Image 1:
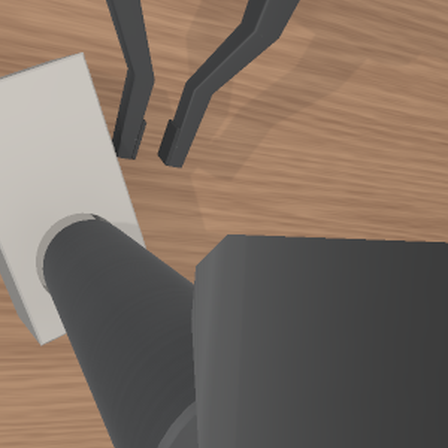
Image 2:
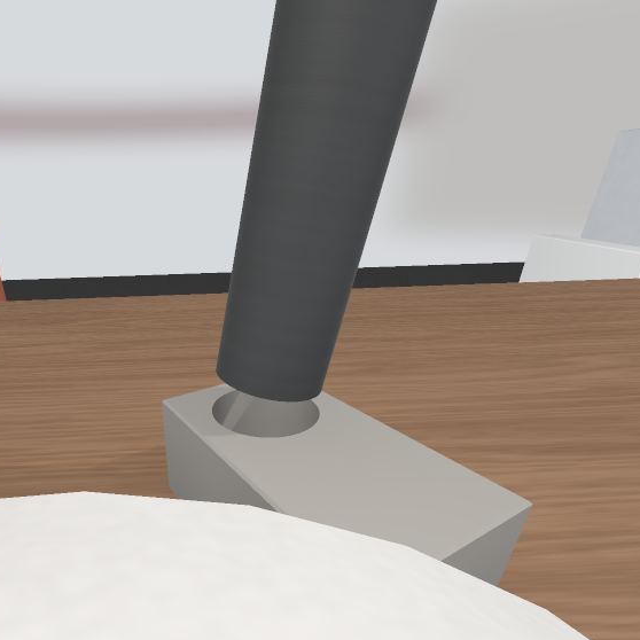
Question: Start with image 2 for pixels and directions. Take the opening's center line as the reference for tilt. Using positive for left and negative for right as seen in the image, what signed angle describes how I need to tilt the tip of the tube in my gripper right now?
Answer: -9°
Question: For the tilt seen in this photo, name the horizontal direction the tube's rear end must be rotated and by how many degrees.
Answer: Left, 9°
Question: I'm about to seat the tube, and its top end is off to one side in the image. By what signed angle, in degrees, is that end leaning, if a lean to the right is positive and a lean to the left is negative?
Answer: 9°
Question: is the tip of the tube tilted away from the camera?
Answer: no
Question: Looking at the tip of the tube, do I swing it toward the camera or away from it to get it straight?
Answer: Away
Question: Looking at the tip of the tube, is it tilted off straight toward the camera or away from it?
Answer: Toward
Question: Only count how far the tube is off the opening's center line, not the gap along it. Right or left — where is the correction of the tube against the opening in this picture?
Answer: Left
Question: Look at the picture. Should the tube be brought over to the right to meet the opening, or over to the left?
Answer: left
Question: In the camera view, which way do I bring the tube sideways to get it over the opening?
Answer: To the left
